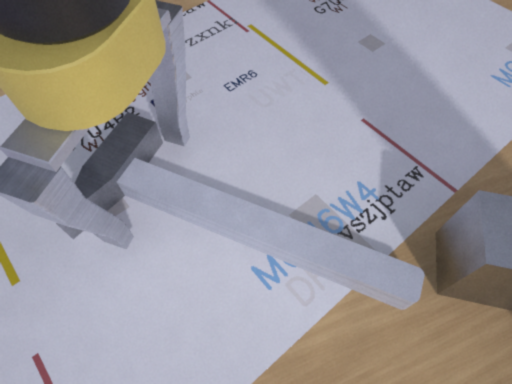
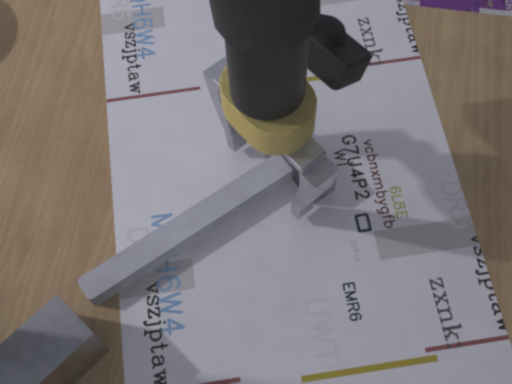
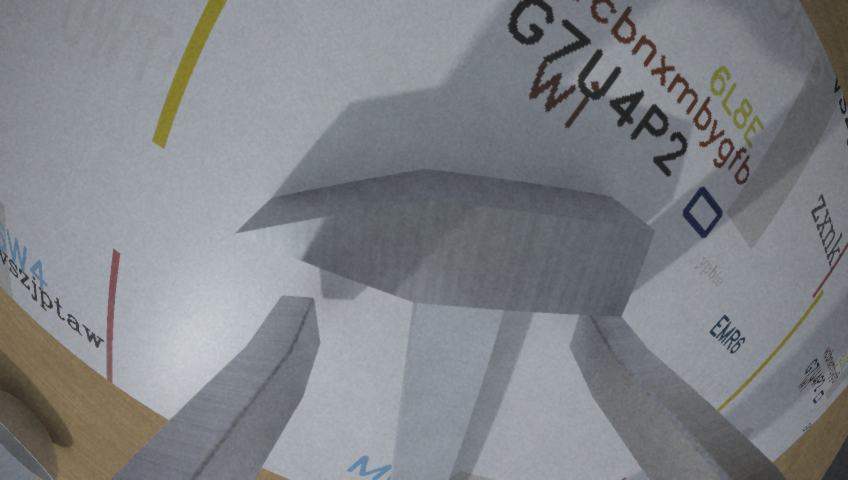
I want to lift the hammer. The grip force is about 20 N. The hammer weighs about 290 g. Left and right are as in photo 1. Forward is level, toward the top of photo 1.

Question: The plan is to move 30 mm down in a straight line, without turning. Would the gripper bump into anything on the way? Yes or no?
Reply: Yes
